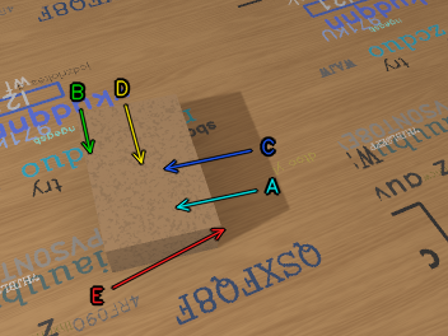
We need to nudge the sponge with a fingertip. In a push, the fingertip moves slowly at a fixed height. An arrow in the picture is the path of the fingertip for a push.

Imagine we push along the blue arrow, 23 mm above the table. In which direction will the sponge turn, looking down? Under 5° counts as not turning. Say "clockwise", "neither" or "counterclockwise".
neither
